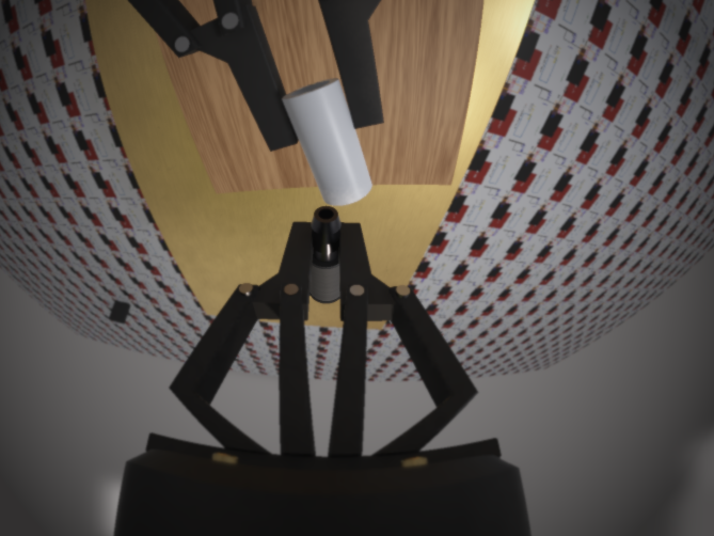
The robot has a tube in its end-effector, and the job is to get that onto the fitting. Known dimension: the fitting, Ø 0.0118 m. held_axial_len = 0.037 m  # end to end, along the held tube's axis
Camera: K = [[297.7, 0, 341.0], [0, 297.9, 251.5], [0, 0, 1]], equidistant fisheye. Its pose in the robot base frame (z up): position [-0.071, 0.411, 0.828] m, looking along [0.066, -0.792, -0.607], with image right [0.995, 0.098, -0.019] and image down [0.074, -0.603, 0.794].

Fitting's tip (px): (326,213)
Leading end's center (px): (347,191)
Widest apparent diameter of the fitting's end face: 24 px
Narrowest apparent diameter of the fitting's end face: 17 px
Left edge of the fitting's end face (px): (313,213)
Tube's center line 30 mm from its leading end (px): (317,108)
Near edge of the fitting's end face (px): (325,222)
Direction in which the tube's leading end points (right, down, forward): [0.30, 0.71, 0.63]
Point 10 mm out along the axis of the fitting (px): (326,193)
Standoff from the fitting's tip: 13.3 mm
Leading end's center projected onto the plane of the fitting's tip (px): (345,219)

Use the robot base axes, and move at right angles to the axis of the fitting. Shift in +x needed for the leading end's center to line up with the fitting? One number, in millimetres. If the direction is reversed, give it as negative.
-7.3

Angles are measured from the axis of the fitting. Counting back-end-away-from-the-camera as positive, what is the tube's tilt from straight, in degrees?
9 degrees

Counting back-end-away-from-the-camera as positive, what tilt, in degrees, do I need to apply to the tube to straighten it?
-9 degrees

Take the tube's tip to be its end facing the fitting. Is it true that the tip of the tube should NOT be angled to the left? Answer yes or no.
no

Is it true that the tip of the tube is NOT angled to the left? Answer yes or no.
yes

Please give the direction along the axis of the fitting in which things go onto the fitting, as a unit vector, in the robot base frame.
[0.06, -1.00, 0.03]

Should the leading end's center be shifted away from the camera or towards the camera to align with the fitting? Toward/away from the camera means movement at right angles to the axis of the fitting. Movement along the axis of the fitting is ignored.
Away

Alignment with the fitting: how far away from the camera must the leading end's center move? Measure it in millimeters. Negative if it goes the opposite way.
2.4

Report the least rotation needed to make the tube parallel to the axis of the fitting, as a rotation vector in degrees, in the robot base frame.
[9, 0, -20]

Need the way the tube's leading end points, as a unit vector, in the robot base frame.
[0.39, -0.90, 0.18]

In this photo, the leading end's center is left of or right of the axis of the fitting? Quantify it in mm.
Right, 7.3 mm

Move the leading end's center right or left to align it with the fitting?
Left
